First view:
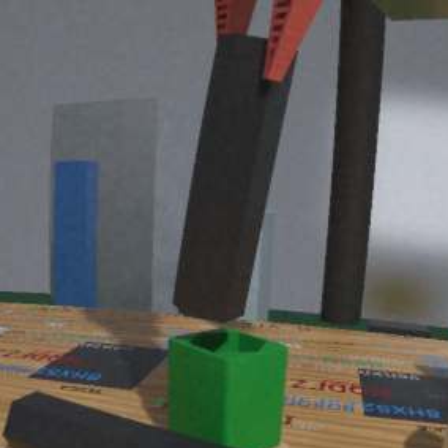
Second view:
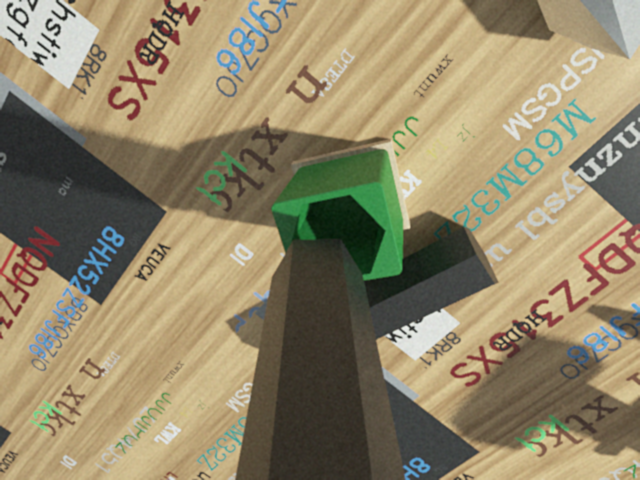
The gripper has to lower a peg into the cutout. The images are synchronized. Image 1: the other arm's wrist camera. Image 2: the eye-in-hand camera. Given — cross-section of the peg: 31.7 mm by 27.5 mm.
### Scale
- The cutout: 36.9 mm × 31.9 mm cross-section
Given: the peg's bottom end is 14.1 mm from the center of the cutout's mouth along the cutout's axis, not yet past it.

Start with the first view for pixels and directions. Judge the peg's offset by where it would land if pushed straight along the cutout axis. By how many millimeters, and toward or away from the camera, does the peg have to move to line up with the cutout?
1 mm toward the camera.

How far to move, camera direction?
1 mm toward the camera.

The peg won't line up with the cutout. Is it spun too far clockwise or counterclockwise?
It's spun 15° too far clockwise.

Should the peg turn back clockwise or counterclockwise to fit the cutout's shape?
counterclockwise

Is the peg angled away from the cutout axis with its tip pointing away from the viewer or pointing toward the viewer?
away

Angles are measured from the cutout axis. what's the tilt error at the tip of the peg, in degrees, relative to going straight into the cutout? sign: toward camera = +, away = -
-8°
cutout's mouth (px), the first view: (227, 341)
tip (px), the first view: (208, 309)
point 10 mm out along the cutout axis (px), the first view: (228, 319)
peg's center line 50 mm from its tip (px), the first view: (228, 195)
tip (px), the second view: (317, 275)
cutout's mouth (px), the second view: (336, 239)
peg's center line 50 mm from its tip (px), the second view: (318, 361)
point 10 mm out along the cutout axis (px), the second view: (332, 251)
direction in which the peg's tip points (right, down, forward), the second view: [-0.02, -0.36, 0.93]
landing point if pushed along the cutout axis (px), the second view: (323, 258)
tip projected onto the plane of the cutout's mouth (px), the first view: (206, 340)

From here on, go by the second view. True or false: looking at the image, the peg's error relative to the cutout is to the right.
False

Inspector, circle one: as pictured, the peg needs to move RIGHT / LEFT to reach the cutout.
Right

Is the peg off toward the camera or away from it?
away

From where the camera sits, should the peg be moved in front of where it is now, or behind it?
in front
